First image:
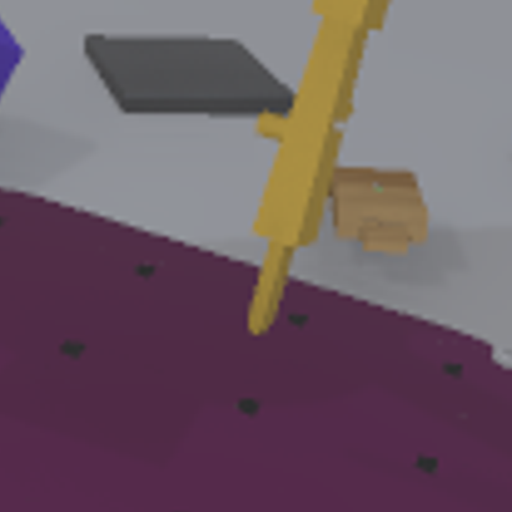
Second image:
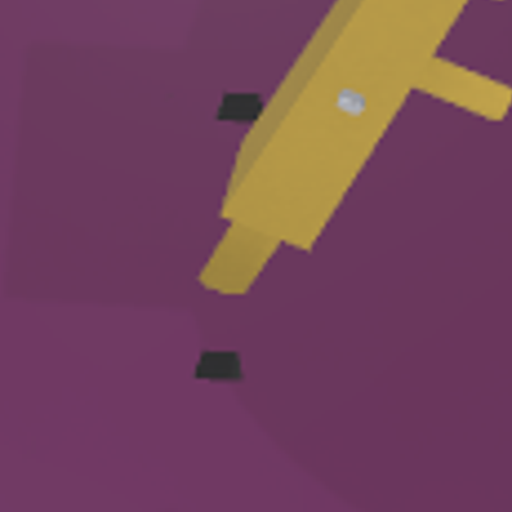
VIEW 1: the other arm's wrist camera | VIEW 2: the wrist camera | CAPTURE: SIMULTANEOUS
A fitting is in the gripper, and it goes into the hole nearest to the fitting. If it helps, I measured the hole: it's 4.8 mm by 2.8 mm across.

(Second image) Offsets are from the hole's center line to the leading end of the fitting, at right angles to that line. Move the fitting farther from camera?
No
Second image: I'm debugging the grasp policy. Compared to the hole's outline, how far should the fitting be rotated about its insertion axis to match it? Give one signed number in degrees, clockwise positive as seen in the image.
-12°
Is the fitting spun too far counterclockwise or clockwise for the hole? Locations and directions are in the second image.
Clockwise
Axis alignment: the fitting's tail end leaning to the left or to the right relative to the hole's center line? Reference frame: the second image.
Right
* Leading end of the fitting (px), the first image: (256, 332)
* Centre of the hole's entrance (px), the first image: (248, 406)
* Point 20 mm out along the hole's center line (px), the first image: (283, 275)
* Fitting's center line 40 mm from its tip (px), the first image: (344, 30)
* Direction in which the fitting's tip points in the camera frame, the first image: [-0.28, 0.92, 0.26]
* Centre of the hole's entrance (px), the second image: (219, 365)
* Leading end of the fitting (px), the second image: (218, 283)
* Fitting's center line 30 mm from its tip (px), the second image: (371, 49)
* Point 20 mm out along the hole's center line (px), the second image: (257, 246)
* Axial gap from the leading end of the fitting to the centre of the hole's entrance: 12 mm
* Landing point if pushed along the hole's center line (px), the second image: (198, 351)
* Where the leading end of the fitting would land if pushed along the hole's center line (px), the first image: (235, 409)
